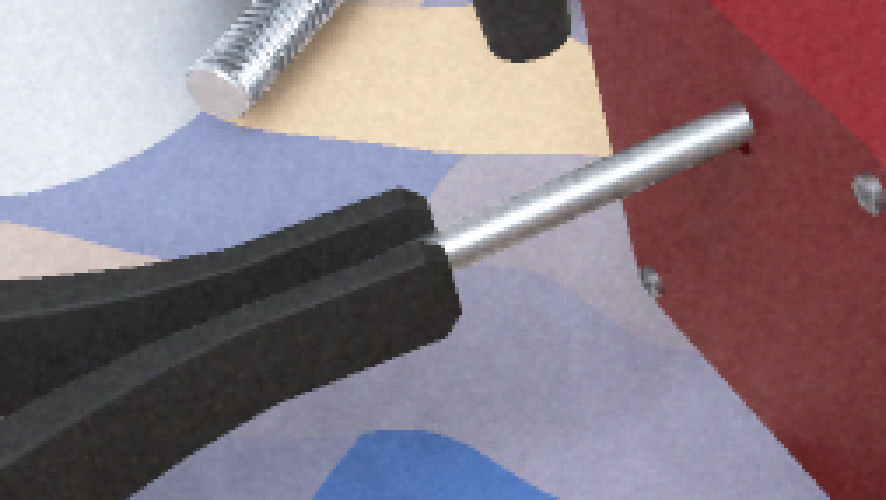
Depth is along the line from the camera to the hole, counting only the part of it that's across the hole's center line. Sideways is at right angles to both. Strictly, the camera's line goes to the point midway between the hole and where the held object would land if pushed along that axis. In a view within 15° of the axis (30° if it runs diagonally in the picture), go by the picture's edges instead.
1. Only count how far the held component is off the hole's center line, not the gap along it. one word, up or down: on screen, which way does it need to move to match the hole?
down

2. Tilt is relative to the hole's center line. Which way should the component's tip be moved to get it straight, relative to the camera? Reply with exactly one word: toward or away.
away

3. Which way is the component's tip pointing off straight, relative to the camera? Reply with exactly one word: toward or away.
toward

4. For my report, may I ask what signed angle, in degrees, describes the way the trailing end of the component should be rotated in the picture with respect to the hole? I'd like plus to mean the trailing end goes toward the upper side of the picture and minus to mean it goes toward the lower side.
-6°

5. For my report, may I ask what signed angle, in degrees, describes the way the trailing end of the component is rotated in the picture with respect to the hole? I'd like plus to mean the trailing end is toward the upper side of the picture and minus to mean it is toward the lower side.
+6°

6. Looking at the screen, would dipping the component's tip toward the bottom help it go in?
No

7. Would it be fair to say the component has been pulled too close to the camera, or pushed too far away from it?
pulled

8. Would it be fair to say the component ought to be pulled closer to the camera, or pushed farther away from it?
pushed

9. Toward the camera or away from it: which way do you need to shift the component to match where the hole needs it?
Away
